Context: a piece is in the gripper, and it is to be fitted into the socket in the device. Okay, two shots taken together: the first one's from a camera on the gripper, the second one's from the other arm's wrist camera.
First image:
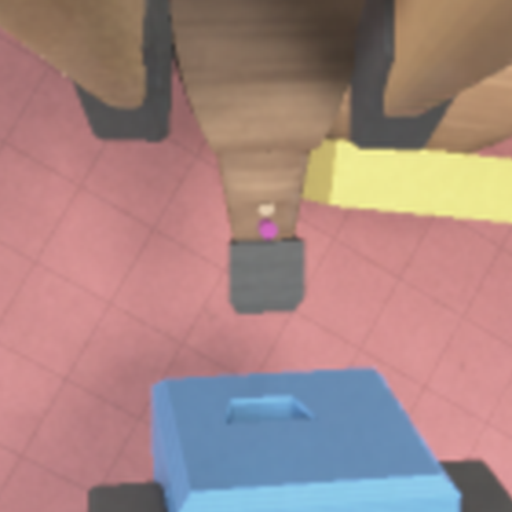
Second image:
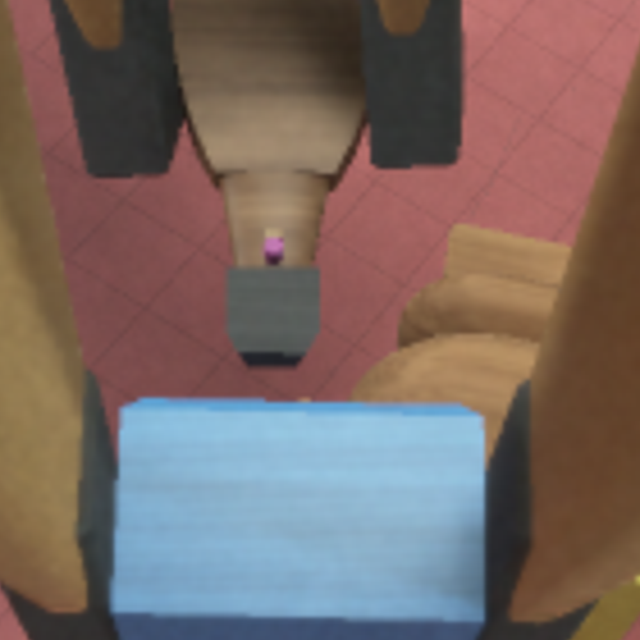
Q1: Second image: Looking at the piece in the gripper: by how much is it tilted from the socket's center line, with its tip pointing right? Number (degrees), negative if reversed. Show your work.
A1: Tip at x=271, y=360
30 mm back along its center line: x=276, y=64
If it were straight, that would be at x=279, y=64
The difference has a component of 2.3 px left
At about 10.62 px/mm, that's 2.3 / 10.62 = 0.2 mm
Its tail end leans asin(0.2 / 30) = 0° that way
Final answer: 0

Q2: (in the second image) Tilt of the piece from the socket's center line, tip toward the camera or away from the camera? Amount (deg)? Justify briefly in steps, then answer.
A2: Tip at x=271, y=360
30 mm back along its center line: x=276, y=64
If it were straight, that would be at x=279, y=64
The difference has a component of 0.1 px toward the camera
At about 6.5 px/mm, that's 0.1 / 6.5 = 0.0 mm
Its tail end leans asin(0.0 / 30) = 0° that way
Final answer: 0°
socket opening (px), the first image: x=265, y=409
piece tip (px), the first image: x=263, y=308
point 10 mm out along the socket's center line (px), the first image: x=266, y=322
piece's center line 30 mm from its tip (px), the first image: x=263, y=31
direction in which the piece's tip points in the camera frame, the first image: [0.00, 0.97, 0.23]
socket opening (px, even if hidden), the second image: x=271, y=480
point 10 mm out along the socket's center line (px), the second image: x=274, y=374
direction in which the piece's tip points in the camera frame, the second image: [-0.02, 0.98, -0.22]
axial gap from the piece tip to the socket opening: 11.6 mm
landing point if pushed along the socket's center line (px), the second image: x=268, y=482
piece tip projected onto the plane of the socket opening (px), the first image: x=262, y=407
